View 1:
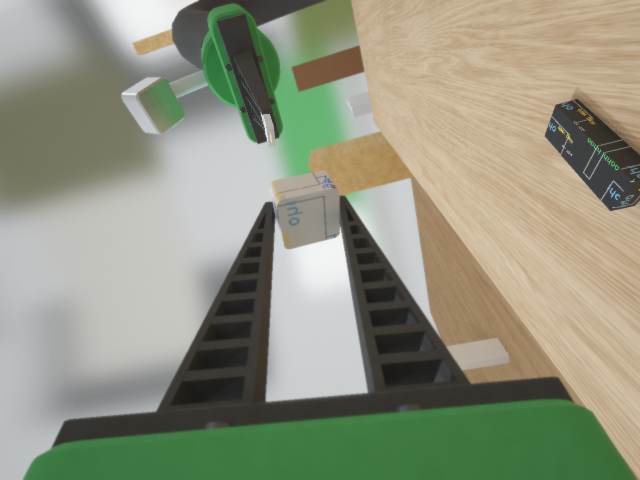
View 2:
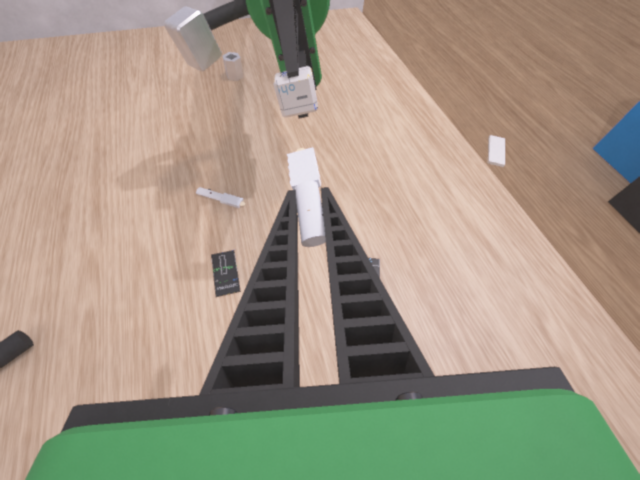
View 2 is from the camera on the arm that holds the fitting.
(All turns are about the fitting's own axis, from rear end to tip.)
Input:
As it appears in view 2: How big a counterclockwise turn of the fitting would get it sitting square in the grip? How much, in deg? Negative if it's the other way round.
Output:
-9
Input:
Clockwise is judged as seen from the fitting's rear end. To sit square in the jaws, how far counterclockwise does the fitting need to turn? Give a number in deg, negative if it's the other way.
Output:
-9
